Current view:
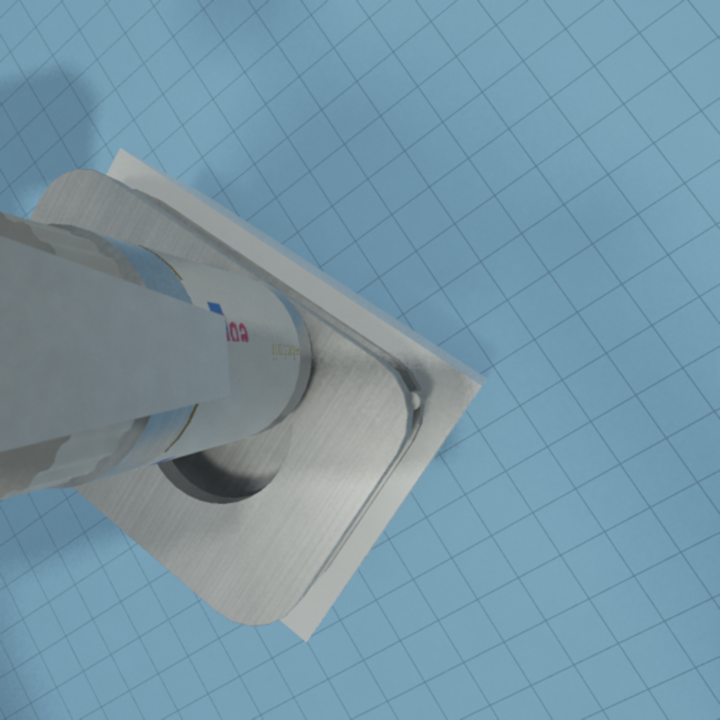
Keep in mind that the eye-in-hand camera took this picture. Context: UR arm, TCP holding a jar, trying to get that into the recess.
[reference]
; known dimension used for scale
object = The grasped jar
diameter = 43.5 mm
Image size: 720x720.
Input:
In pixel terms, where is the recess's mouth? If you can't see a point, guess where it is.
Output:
[216, 422]
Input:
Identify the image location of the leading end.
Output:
[240, 357]
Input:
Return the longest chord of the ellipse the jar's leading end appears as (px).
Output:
142 px
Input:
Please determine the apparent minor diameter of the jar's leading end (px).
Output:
127 px
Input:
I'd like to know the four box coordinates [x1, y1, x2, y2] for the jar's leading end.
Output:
[179, 287, 306, 428]
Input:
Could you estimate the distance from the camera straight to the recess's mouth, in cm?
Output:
16.5 cm
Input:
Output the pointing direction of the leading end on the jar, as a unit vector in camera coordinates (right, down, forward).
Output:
[0.27, 0.00, 0.96]
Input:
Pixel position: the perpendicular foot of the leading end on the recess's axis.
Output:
[213, 422]
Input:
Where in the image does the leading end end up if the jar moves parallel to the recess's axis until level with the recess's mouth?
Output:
[243, 357]
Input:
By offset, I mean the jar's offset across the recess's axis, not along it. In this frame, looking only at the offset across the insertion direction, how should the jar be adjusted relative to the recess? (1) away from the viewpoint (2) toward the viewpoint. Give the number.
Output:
1
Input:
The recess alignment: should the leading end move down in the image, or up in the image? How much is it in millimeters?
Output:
Down, 17.4 mm
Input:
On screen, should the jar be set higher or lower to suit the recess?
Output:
lower
